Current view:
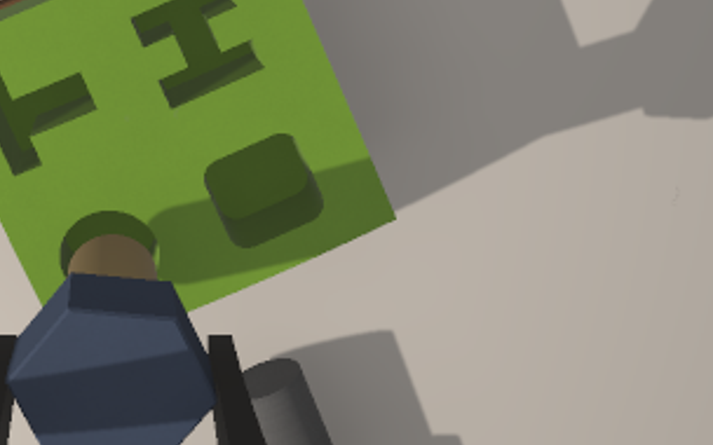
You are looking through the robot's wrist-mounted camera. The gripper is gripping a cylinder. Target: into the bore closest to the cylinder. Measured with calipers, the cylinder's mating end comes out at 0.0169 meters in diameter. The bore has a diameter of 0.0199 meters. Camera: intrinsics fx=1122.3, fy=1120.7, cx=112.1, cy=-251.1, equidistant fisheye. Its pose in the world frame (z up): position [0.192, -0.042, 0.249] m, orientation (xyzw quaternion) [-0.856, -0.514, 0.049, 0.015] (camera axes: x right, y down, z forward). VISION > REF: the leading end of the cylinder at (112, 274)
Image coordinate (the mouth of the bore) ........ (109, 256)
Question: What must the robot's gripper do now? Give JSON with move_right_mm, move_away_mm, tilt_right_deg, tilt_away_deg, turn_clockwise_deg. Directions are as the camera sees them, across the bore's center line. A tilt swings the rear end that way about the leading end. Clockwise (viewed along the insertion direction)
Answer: {"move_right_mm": -0.5, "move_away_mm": -0.7, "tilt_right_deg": 0, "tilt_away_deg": 0, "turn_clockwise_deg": 0}

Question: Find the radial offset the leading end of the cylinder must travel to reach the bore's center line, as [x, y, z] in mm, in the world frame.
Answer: [-0.9, -0.2, 0.0]

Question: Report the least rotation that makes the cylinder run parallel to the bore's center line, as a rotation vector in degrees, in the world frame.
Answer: [0, 0, 0]

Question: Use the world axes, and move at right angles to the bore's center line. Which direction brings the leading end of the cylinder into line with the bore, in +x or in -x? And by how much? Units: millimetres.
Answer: 0.9 mm -x

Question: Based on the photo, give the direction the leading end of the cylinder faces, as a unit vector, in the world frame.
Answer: [-0.01, -0.07, -1.00]
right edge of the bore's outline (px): (159, 256)
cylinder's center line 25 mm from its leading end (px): (112, 325)
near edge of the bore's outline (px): (109, 210)
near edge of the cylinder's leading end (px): (112, 234)
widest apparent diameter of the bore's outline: 101 px
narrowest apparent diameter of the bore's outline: 91 px
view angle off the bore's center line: 20°
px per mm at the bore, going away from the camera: 4.6
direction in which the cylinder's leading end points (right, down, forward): [0.00, 0.11, 0.99]
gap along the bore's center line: 8.6 mm
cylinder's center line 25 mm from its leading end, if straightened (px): (112, 325)
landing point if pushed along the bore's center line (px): (112, 260)
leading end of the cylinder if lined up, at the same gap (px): (109, 271)
